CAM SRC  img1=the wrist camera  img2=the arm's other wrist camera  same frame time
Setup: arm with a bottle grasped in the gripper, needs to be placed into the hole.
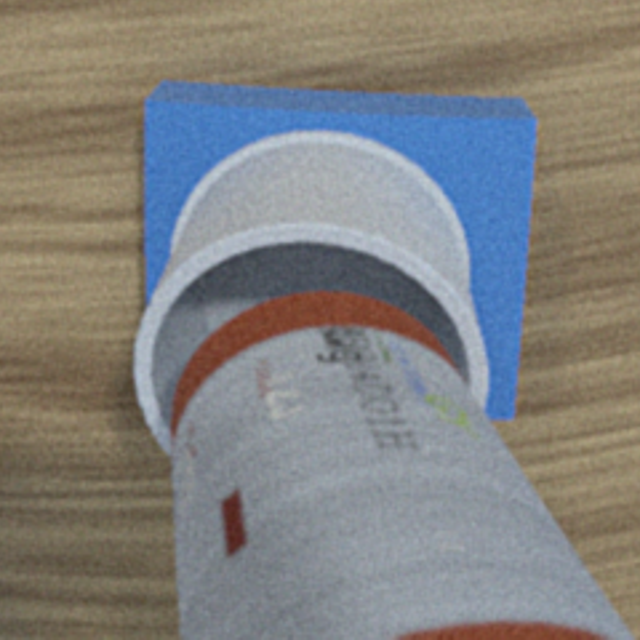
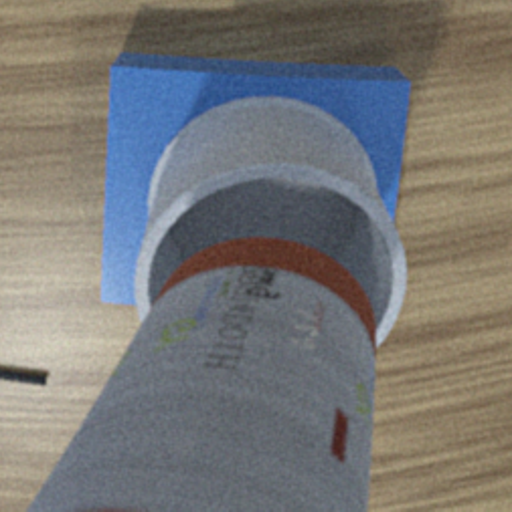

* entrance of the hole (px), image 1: x=309, y=385
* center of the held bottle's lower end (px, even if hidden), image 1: x=317, y=415
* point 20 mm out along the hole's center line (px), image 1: x=305, y=444
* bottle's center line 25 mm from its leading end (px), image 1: x=343, y=498
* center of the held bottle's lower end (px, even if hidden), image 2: x=264, y=329
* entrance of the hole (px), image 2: x=271, y=289
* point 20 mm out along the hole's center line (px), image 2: x=275, y=334
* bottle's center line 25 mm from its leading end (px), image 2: x=244, y=396
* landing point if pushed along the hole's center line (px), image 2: x=262, y=298
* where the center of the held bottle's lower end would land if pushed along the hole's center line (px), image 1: x=320, y=374

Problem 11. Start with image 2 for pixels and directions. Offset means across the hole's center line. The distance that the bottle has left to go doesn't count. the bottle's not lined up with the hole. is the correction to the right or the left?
to the right

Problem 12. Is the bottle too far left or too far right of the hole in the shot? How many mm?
Left, 2.2 mm

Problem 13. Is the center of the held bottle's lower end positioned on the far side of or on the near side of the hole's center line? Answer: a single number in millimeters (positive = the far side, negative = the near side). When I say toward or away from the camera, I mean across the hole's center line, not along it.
+2.1

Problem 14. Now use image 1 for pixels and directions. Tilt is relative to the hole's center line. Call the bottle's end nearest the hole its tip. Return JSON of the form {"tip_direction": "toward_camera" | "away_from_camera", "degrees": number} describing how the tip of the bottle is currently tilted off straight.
{"tip_direction": "away_from_camera", "degrees": 2}
